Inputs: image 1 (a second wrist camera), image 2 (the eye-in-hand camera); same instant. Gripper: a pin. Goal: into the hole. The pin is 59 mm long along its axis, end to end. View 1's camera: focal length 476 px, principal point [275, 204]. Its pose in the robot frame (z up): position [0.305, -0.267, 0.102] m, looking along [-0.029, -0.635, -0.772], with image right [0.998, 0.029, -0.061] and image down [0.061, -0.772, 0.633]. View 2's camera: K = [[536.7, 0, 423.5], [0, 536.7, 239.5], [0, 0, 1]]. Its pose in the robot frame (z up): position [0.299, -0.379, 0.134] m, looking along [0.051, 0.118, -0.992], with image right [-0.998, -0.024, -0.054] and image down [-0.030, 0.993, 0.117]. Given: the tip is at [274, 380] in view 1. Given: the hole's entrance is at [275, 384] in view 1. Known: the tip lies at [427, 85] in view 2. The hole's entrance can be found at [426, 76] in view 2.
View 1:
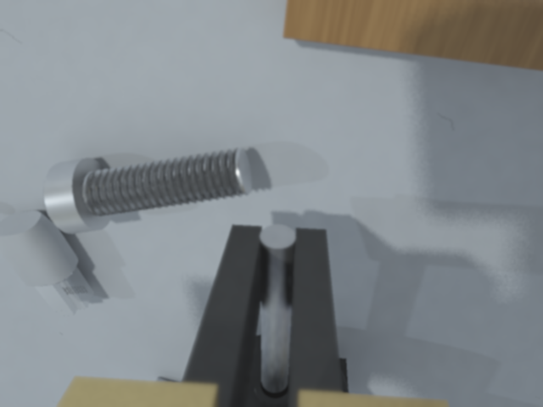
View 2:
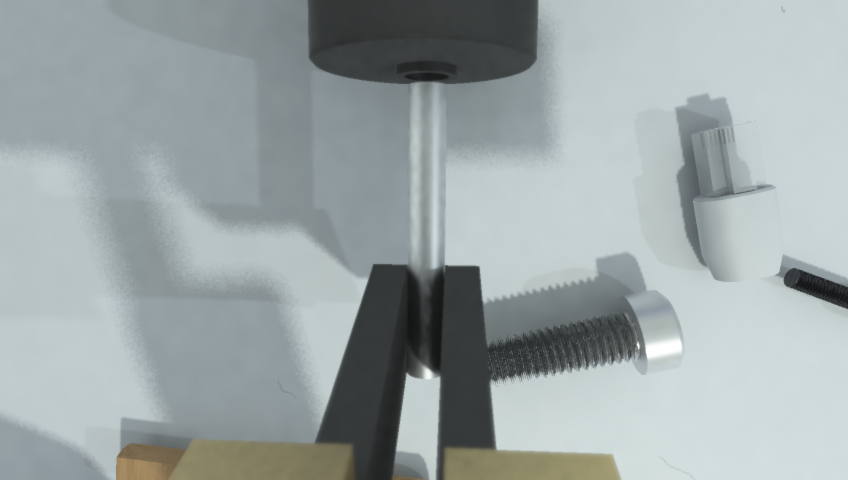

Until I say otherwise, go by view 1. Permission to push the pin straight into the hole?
Yes. It's lined up and straight, so guide it straight in.
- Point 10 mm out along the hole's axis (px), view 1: [275, 365]
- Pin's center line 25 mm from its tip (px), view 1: [275, 329]
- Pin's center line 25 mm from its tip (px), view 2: [426, 212]
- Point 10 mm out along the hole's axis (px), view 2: [426, 128]
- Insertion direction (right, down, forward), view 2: [0.01, -0.99, -0.12]
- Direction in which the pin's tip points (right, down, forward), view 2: [0.01, -0.99, -0.12]
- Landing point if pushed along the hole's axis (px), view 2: [427, 77]
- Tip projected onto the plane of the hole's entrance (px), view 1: [274, 383]
